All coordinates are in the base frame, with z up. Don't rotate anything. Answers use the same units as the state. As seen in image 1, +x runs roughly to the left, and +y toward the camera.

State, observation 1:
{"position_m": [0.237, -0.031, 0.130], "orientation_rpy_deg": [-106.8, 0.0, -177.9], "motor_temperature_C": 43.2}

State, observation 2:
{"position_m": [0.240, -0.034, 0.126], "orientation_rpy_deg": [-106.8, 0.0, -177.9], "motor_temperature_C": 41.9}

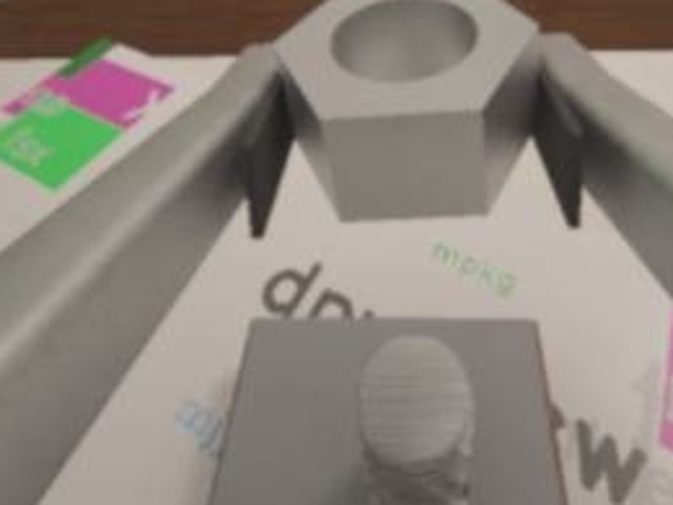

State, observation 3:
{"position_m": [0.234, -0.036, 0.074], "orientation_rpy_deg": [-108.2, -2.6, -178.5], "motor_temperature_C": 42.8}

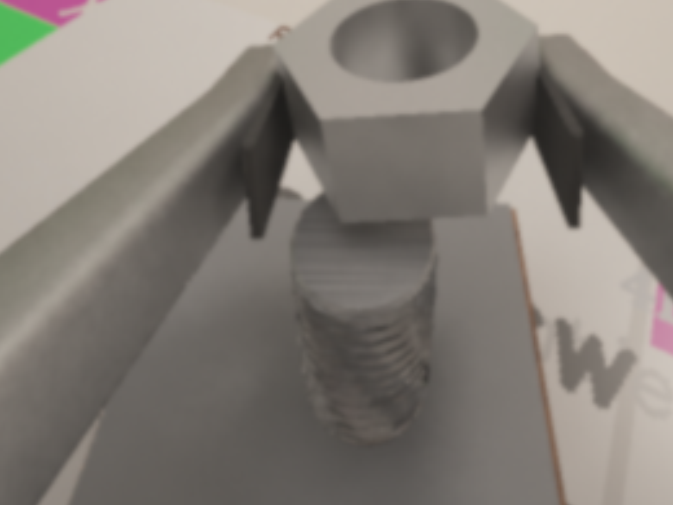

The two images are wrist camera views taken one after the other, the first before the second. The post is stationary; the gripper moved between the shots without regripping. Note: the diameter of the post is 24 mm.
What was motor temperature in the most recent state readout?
42.8 C

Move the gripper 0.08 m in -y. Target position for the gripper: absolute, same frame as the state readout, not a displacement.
[0.234, -0.116, 0.074]

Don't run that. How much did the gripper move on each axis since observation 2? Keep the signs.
[-0.006, -0.002, -0.052]
